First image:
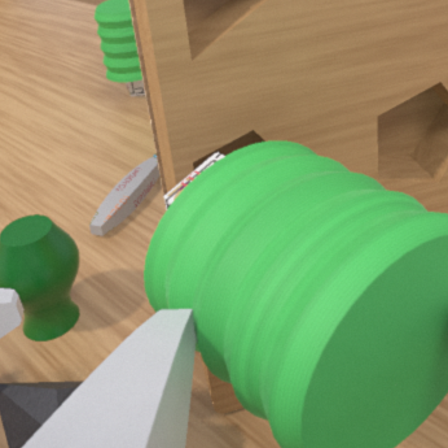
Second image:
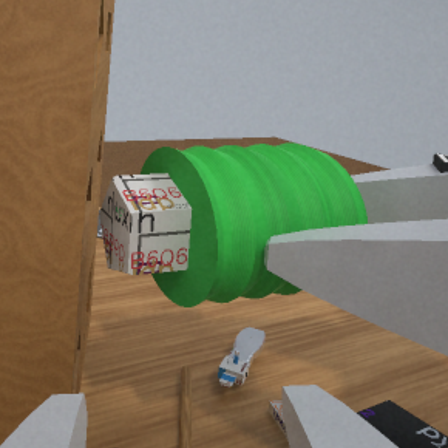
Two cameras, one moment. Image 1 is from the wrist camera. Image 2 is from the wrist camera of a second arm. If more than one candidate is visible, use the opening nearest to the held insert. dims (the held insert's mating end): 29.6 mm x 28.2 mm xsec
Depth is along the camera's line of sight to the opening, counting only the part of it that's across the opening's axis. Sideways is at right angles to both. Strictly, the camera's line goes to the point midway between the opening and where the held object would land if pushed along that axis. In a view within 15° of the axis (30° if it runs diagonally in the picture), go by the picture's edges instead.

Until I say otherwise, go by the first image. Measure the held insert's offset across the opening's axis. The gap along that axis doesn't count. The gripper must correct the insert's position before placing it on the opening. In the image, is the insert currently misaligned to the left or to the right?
To the left
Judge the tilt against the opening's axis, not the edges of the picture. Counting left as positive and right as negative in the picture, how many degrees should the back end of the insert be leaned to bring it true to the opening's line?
21°
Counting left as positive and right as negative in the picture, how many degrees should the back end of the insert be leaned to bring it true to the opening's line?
21°
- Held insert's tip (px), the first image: [207, 206]
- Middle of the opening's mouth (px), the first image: [241, 181]
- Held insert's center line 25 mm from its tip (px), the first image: [265, 247]
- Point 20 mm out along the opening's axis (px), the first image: [262, 220]
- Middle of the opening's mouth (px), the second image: [87, 215]
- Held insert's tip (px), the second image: [114, 229]
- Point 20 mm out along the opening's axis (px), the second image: [151, 221]
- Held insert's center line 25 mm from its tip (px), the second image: [192, 223]
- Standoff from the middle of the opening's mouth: 8.8 mm
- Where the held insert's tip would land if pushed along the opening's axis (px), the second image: [84, 226]
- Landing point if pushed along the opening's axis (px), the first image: [201, 189]
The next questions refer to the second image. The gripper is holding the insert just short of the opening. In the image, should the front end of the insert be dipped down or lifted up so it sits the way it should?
up
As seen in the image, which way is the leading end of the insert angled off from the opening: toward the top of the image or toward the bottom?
bottom
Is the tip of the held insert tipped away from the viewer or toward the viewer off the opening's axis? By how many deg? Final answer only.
20° toward
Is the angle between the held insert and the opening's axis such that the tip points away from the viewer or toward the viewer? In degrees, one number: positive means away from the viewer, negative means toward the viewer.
-20
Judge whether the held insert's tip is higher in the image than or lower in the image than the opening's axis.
Lower
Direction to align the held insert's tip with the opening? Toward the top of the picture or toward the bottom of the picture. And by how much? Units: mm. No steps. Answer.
3.3 mm up
